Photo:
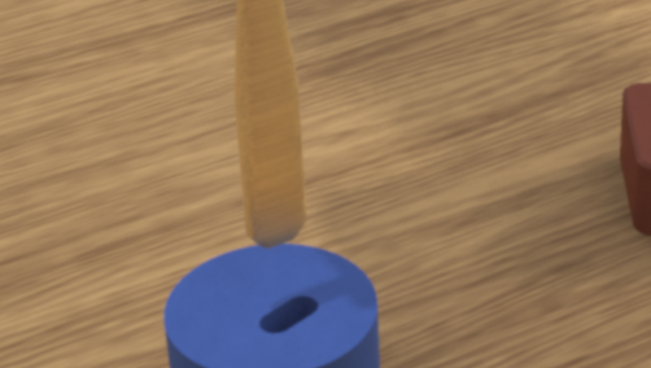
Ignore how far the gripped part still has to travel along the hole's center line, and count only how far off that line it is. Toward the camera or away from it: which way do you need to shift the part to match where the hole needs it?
Toward
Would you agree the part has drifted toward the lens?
No
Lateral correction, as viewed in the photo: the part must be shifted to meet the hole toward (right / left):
Right
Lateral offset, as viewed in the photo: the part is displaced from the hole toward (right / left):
Left
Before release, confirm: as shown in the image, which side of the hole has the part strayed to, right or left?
Left
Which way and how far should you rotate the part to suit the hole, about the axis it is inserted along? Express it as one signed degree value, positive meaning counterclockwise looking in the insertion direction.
+16°
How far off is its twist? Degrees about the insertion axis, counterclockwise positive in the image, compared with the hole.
-16
